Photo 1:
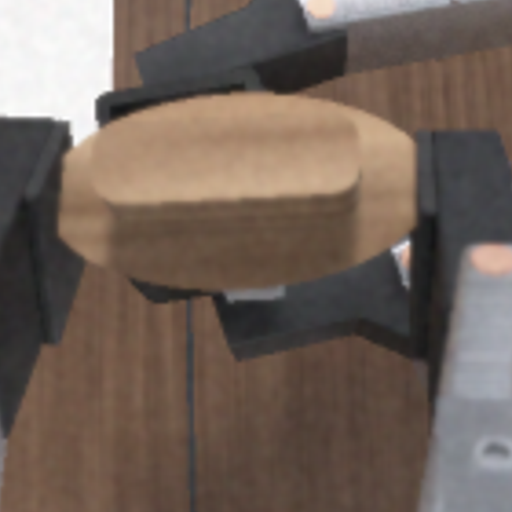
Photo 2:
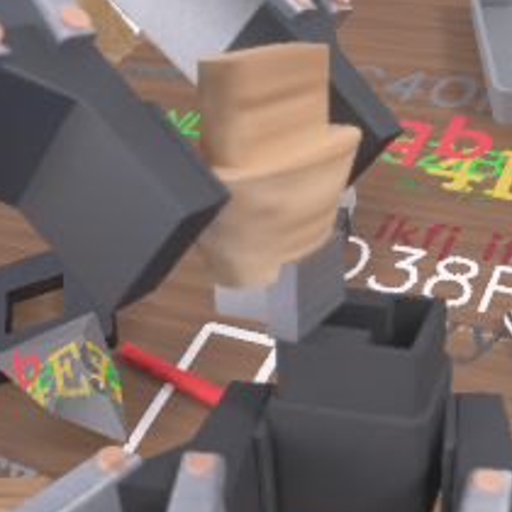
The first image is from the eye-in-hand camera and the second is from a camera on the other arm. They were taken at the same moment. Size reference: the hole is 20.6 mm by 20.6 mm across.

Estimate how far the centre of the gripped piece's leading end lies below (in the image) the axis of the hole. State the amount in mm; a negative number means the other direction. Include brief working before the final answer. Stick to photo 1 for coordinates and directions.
Tip at (254, 237), hole at (186, 160)
Gap along the axis ≈ 2.3 mm
Pushed straight in, it lands at (255, 240)
Its miss has a component of 80.4 px toward the bottom of the picture
Scale that way ≈ 6.74 px/mm
Offset = 80.4 / 6.74 = 11.9 mm
Final answer: 11.9
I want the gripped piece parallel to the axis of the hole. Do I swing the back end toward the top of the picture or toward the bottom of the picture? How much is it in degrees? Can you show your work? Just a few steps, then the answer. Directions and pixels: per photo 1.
Tip at (254, 237)
30 mm back along its center line: (235, 186)
If it were straight, that would be at (237, 186)
The difference has a component of 0.3 px toward the bottom of the picture
At about 8.23 px/mm, that's 0.3 / 8.23 = 0.0 mm
Its back end leans asin(0.0 / 30) = 0° that way
Final answer: 0 degrees
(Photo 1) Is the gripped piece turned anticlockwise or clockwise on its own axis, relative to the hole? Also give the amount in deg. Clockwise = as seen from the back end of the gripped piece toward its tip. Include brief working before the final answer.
Across its tip, its midline runs from (193, 240) to (314, 234)
Matched to the hole, that would run from (194, 247) to (314, 227)
So it's rolled about 7° clockwise
Final answer: 7 degrees clockwise
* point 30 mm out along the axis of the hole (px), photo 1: (158, 96)
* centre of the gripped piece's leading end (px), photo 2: (273, 314)
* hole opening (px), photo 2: (364, 317)
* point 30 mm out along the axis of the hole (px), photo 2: (366, 145)
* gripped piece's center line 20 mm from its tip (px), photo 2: (269, 198)
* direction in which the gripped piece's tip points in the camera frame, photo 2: [-0.03, 0.91, 0.42]
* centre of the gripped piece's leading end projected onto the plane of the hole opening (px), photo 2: (274, 327)
